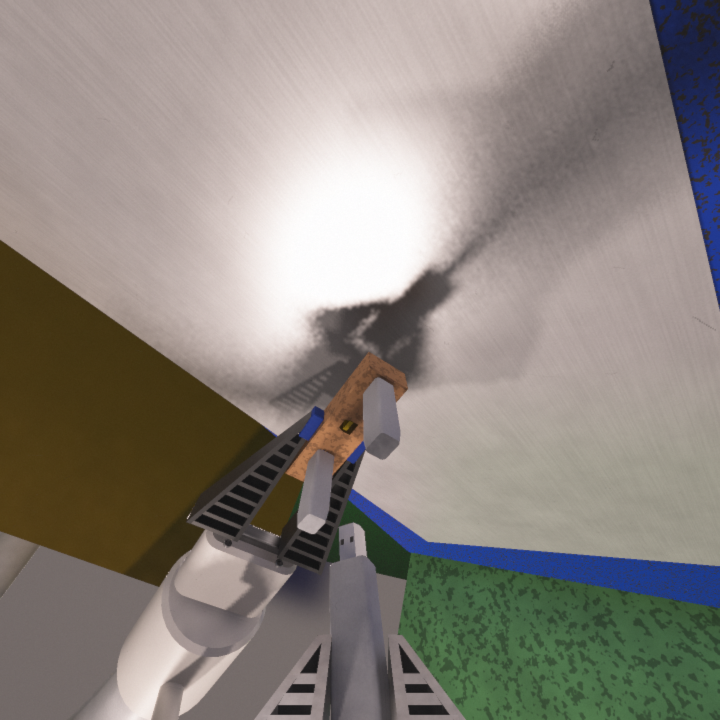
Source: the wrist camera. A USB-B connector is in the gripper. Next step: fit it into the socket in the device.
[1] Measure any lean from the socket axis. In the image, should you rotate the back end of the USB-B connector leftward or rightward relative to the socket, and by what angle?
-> Leftward, 6°
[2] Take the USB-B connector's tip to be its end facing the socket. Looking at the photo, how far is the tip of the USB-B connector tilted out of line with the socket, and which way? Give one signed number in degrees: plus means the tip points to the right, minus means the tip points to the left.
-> -6°
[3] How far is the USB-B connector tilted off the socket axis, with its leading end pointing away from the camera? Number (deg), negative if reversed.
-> -8
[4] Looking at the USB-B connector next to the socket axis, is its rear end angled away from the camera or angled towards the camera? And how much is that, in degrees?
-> away, 8°
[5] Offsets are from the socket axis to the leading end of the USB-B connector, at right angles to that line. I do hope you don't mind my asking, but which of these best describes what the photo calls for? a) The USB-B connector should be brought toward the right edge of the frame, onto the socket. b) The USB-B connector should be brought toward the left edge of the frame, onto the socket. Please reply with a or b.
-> b
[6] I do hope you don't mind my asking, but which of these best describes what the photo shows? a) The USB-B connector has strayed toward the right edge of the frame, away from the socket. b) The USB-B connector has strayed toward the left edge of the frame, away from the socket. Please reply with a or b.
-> a
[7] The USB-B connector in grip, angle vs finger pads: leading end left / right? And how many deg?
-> left, 5°
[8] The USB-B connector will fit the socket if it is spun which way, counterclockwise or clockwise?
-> counterclockwise
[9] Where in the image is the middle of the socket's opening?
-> (348, 426)
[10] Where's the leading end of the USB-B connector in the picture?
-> (350, 528)
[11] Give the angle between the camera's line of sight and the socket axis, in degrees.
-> 38°
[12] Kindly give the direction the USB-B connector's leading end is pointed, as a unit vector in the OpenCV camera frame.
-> [-0.09, -0.57, 0.82]
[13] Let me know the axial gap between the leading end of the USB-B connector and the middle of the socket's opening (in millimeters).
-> 59 mm
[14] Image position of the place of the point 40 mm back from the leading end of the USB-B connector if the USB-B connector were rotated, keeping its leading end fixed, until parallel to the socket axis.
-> (344, 676)
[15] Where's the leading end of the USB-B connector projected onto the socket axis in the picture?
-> (341, 531)
